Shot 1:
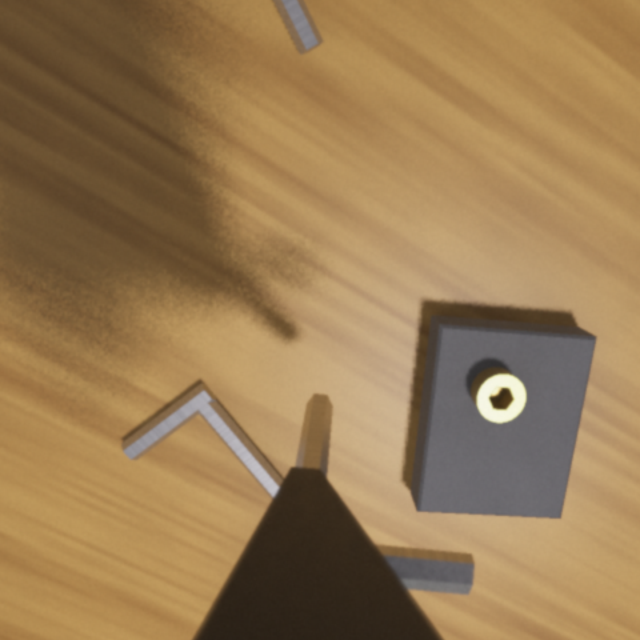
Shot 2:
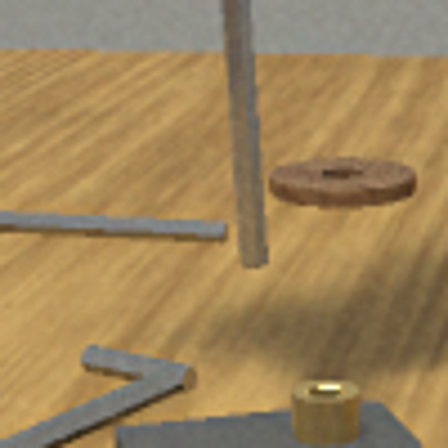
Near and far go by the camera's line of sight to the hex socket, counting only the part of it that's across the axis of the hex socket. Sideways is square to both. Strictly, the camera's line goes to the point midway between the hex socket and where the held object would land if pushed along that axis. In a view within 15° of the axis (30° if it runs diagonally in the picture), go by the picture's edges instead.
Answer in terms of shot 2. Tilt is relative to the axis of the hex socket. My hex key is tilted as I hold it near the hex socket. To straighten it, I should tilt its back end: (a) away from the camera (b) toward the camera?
b
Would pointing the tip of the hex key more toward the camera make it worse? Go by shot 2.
Yes
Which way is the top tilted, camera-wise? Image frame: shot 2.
Away from the camera.
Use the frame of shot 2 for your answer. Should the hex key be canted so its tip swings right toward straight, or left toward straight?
Left
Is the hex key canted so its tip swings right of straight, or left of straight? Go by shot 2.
Right
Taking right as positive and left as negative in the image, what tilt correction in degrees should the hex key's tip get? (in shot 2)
-3°
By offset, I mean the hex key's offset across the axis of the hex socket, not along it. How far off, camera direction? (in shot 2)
40.3 mm too far from the camera.
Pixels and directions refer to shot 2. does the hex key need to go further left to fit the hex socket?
no
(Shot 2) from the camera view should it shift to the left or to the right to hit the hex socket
to the right
